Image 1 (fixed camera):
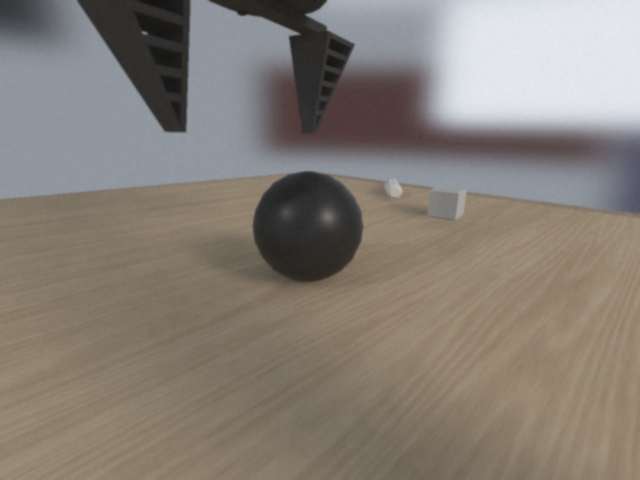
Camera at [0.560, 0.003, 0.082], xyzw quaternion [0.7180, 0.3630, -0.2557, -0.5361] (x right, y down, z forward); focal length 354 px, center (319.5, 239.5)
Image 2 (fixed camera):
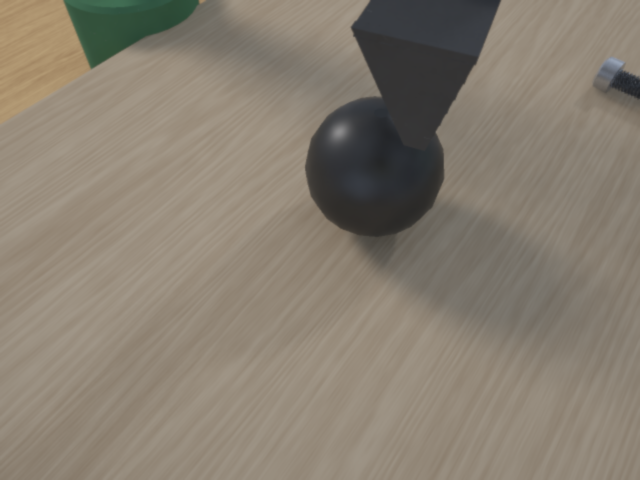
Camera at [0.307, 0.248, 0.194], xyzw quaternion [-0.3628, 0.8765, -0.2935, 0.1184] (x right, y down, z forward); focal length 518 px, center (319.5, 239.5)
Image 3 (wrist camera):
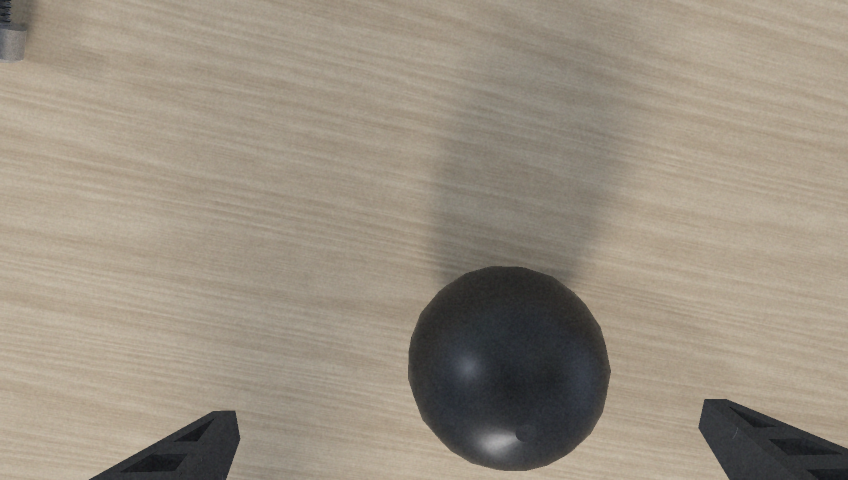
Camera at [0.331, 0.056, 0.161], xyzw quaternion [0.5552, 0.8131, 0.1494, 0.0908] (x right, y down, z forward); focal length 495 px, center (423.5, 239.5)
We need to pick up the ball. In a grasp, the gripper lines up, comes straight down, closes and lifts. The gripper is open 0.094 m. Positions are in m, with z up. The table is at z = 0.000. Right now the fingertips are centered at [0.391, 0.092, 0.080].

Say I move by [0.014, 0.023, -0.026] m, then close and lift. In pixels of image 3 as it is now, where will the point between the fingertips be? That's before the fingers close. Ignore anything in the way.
[520, 415]

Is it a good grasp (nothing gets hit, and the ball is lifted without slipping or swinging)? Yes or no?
No

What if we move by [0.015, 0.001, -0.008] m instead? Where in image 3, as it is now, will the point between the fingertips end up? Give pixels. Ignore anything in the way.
[446, 446]

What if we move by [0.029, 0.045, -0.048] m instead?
[547, 426]

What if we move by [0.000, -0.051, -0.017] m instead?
[252, 299]

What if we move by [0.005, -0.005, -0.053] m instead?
[429, 306]
